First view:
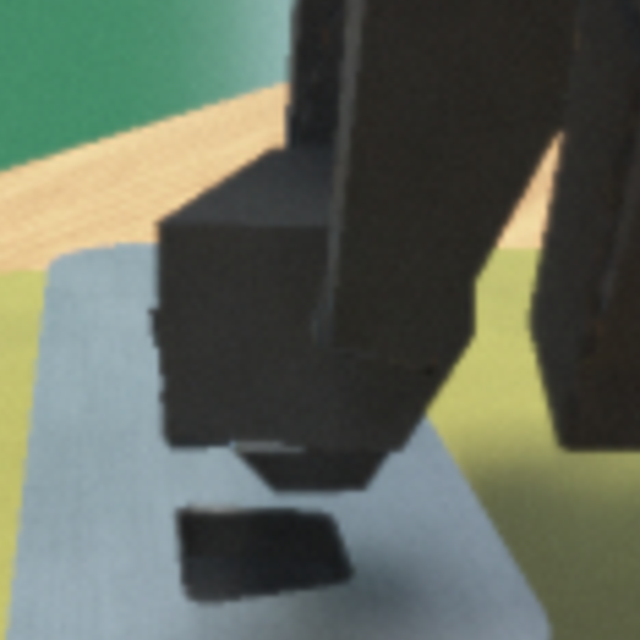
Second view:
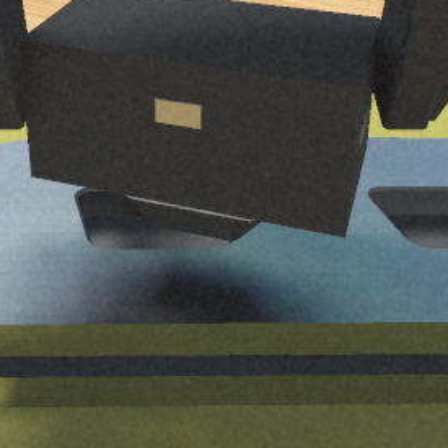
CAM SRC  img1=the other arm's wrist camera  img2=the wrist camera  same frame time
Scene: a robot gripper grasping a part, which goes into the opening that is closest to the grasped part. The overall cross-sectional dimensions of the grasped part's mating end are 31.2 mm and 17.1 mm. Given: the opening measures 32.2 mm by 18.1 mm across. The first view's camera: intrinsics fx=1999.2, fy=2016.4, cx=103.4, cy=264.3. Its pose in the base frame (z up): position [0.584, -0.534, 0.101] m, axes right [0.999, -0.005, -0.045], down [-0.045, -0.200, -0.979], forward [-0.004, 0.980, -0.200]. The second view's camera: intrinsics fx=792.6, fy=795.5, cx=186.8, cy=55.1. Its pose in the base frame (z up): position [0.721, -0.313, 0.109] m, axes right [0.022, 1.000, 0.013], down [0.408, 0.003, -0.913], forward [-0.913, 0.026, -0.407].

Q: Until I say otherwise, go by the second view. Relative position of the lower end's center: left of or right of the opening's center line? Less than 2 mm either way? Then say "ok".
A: Right

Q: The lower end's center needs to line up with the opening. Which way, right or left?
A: Left

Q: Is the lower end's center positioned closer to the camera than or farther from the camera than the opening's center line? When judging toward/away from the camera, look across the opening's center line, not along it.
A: Closer

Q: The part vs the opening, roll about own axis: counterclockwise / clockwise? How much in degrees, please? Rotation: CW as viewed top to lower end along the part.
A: Clockwise, 20 degrees

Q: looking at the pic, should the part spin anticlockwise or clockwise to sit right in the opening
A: anticlockwise

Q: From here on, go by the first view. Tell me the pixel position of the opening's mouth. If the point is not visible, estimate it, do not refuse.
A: [261, 548]

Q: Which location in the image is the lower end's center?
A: [333, 469]

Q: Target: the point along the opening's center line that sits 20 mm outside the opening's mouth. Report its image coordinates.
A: [256, 380]

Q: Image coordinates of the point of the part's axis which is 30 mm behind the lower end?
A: [328, 220]

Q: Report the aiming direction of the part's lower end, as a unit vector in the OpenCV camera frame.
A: [0.04, 0.98, 0.21]

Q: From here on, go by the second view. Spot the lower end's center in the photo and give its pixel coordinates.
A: [203, 215]

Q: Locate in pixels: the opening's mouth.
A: [161, 216]

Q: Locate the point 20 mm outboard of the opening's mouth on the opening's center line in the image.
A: [161, 120]

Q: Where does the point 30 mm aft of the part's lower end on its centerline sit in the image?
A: [205, 54]

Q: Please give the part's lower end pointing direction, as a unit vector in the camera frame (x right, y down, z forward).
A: [0.00, 0.91, 0.41]

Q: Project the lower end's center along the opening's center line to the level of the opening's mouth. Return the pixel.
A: [203, 247]

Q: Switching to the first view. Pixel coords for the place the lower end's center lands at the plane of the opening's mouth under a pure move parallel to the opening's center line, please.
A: [334, 523]
